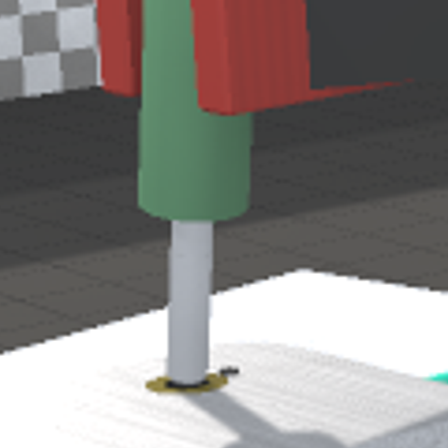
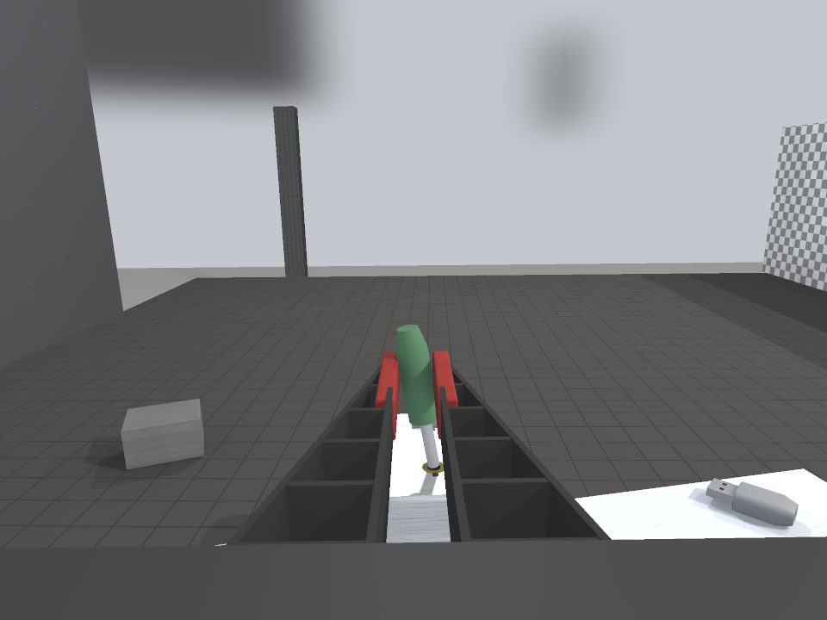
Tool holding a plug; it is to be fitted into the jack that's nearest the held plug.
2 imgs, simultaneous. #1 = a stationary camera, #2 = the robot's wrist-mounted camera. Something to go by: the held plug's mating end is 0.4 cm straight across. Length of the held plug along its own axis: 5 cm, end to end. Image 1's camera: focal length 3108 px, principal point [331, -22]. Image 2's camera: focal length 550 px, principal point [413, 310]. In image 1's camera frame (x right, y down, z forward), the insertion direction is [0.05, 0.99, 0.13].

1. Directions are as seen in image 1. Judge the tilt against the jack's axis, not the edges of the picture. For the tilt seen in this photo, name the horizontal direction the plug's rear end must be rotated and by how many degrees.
Left, 5°
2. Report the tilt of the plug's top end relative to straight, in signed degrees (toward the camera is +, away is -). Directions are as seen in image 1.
+8°
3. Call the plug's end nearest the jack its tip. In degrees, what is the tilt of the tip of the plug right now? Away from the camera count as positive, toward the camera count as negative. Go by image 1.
+8°
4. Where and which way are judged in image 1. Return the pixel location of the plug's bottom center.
[186, 379]
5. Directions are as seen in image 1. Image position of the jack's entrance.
[186, 383]
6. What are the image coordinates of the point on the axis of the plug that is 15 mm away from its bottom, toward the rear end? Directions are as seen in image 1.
[192, 233]
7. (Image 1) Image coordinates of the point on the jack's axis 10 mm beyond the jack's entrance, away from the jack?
[181, 282]
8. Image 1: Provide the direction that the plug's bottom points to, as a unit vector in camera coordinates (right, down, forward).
[-0.05, 0.96, 0.26]
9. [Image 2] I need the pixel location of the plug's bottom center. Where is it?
[434, 466]
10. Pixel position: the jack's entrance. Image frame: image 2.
[434, 467]
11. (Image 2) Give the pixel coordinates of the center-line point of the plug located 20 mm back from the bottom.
[423, 412]
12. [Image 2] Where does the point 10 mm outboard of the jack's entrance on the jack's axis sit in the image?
[433, 440]
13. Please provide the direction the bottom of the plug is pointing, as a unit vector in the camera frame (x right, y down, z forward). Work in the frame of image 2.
[0.18, 0.95, 0.24]
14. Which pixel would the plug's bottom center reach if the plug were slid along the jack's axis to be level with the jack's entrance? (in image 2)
[434, 467]
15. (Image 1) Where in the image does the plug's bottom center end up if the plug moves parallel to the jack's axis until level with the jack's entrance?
[187, 383]
